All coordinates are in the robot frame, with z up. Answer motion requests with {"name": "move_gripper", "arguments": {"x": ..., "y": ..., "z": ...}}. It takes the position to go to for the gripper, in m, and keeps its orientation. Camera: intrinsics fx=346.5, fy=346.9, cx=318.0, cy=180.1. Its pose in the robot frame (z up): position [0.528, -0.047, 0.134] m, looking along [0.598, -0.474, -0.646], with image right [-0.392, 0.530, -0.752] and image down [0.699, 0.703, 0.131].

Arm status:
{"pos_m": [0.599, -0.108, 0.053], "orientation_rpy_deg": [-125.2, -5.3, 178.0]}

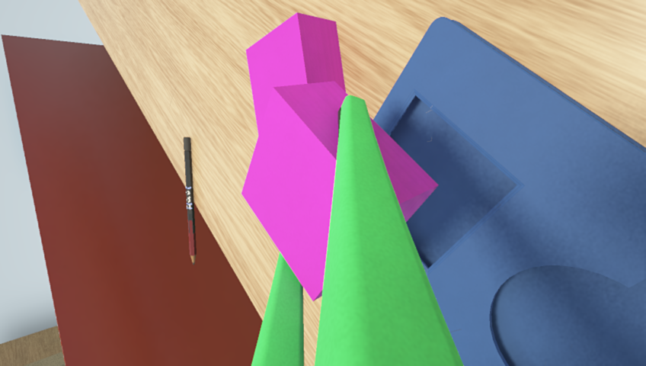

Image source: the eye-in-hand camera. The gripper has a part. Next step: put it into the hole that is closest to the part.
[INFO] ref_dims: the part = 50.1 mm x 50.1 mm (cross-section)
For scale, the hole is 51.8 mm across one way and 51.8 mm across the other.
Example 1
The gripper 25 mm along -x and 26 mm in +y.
{"name": "move_gripper", "arguments": {"x": 0.574, "y": -0.082, "z": 0.053}}

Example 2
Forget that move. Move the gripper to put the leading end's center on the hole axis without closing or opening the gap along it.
{"name": "move_gripper", "arguments": {"x": 0.599, "y": -0.099, "z": 0.053}}

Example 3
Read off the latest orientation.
[-125.2, -5.3, 178.0]
